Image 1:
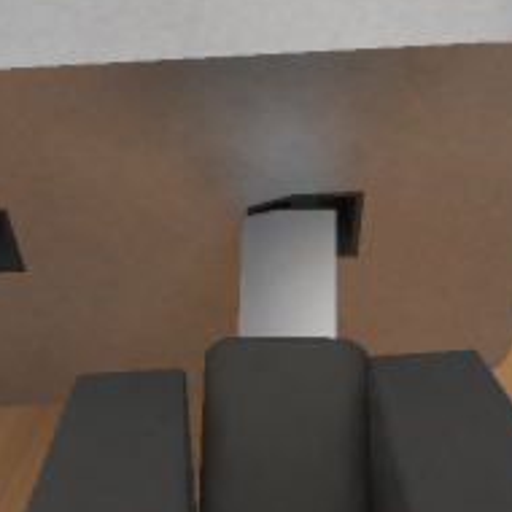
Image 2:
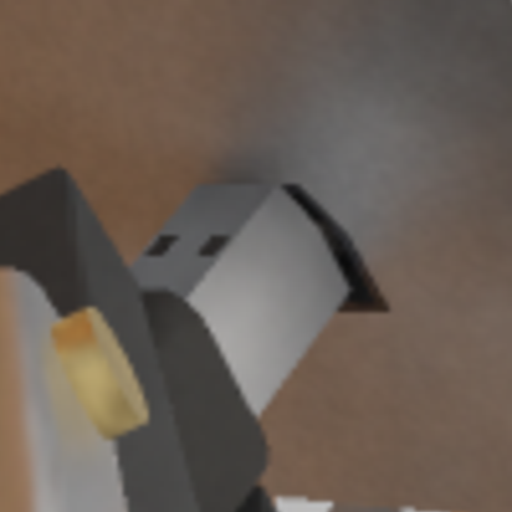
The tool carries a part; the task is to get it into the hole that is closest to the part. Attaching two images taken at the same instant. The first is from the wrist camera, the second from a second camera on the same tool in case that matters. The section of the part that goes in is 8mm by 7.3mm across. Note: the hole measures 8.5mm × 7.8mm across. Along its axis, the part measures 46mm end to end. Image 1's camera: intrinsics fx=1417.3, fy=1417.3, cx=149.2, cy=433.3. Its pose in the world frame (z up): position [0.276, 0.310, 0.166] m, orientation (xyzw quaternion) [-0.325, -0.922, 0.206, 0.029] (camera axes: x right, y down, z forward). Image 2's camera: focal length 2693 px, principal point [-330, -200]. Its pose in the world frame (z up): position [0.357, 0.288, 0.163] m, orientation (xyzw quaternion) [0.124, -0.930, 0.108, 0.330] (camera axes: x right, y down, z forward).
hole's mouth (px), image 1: [304, 227]
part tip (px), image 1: [288, 234]
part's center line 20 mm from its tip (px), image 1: [284, 463]
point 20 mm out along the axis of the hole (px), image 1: [316, 457]
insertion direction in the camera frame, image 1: [0.00, -0.92, 0.40]
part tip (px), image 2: [266, 234]
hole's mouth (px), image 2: [283, 247]
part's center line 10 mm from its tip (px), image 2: [176, 349]
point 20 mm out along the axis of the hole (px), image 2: [107, 505]
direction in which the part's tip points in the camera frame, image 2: [0.61, -0.52, 0.60]
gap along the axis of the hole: 0 mm
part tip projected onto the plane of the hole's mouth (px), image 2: [268, 230]
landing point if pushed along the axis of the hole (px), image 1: [288, 230]
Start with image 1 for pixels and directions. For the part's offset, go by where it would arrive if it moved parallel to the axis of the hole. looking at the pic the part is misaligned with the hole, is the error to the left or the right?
to the left
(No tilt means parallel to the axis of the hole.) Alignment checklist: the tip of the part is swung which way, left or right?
right
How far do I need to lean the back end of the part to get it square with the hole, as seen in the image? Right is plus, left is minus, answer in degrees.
3°
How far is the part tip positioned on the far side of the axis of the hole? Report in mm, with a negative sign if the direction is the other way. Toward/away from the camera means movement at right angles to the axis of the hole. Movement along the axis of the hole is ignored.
0
